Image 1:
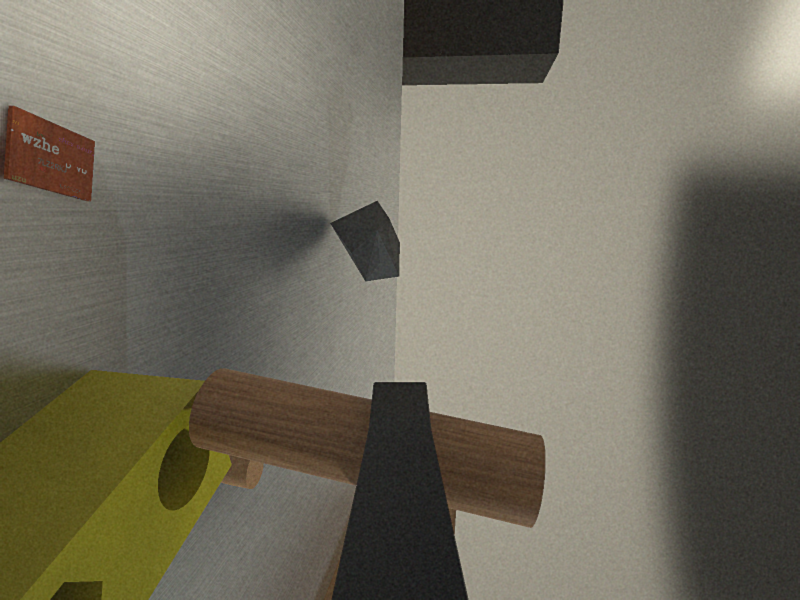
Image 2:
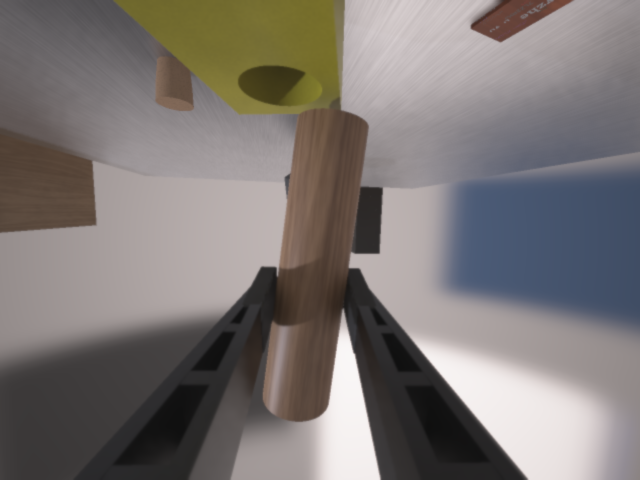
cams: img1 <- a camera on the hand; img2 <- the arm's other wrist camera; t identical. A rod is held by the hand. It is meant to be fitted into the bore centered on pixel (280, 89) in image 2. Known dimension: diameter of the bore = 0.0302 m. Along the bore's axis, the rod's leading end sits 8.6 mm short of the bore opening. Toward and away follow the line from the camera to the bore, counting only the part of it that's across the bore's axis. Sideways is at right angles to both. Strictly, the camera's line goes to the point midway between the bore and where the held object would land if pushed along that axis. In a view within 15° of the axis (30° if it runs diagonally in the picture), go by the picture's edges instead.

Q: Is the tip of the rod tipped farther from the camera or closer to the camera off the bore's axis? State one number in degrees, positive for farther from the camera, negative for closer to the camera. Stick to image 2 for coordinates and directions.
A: 2
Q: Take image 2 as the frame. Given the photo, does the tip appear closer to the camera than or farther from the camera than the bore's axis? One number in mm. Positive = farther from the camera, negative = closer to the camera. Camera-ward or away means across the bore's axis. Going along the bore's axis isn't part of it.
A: 9.5
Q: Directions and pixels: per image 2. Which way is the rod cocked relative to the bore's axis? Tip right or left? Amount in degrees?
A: 6° right
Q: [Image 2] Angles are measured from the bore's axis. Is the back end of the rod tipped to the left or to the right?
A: left
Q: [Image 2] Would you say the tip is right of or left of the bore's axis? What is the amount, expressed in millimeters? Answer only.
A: 20.4 mm right
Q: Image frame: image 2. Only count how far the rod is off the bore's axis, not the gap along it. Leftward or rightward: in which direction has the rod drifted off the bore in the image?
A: Rightward
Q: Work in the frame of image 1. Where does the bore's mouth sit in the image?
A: (186, 466)
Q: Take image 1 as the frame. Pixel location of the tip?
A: (213, 407)
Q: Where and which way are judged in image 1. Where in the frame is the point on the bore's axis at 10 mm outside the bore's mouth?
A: (210, 469)
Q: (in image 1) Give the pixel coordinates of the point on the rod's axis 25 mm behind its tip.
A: (276, 421)
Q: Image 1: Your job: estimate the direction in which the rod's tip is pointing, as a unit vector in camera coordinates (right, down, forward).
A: [-0.97, -0.17, 0.14]
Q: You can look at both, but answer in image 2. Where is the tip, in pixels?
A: (332, 124)
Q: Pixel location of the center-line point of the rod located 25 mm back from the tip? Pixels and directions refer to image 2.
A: (324, 185)
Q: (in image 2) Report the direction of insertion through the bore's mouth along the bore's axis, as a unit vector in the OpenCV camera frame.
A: [0.03, -0.99, -0.10]
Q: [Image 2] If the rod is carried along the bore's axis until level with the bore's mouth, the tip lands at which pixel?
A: (333, 102)
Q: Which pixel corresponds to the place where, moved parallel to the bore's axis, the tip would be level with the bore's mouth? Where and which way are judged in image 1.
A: (193, 405)
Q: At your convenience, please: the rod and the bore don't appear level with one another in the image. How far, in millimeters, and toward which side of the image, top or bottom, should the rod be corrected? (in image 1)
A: Toward the bottom, 21.7 mm
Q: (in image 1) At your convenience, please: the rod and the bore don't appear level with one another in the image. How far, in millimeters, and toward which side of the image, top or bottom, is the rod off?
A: Toward the top, 21.7 mm
